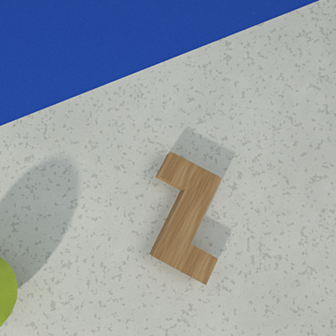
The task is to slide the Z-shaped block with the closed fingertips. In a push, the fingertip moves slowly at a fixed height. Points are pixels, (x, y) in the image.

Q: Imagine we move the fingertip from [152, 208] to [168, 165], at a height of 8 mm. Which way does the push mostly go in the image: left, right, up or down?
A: up

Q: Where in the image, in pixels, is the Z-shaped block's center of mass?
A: [185, 216]

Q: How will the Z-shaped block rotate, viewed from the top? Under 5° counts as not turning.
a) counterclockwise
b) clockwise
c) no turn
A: b
